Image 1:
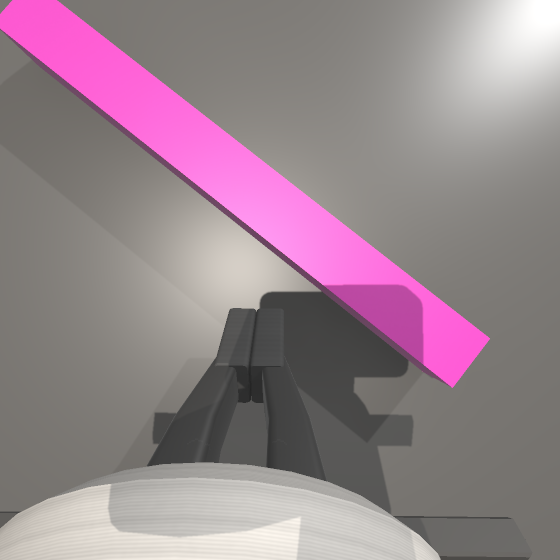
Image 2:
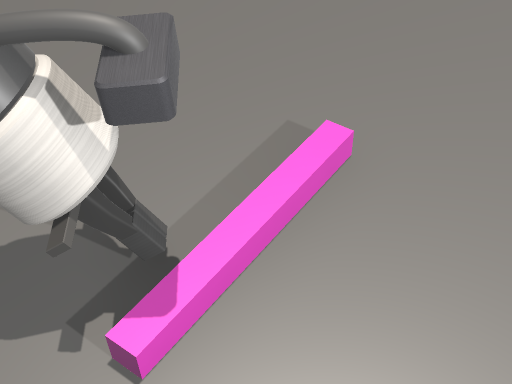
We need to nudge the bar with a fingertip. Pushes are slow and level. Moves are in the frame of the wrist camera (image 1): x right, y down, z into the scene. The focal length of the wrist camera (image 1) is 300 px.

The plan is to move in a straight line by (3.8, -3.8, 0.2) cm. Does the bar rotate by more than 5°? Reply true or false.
true

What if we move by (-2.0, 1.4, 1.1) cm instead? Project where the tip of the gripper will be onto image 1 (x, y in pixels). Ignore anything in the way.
(213, 354)

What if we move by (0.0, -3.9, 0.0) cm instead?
(257, 227)
